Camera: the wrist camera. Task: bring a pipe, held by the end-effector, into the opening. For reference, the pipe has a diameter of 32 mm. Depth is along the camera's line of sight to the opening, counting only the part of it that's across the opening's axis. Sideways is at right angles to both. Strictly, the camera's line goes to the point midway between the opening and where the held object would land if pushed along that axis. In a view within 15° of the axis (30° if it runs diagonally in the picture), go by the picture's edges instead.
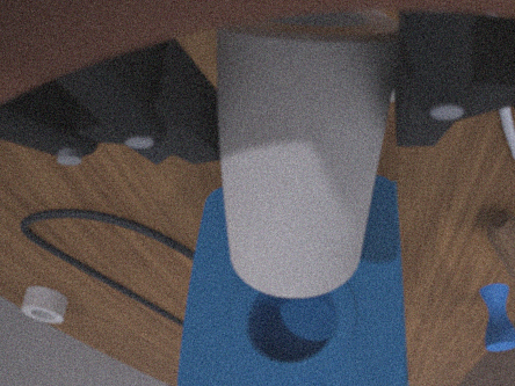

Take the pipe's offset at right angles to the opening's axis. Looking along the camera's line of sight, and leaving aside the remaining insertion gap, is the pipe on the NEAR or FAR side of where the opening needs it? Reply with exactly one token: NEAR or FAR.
NEAR

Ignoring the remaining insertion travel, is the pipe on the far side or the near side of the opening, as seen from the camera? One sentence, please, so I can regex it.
It is on the near side.

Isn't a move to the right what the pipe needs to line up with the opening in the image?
No

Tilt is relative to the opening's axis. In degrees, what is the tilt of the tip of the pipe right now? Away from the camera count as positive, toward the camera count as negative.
-10.7°

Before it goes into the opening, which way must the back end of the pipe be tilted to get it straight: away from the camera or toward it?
The back end must be tilted 10.7° toward the camera.

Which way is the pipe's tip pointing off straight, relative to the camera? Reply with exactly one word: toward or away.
toward

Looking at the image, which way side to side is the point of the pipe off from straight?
Left

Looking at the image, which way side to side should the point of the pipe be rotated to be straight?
Right
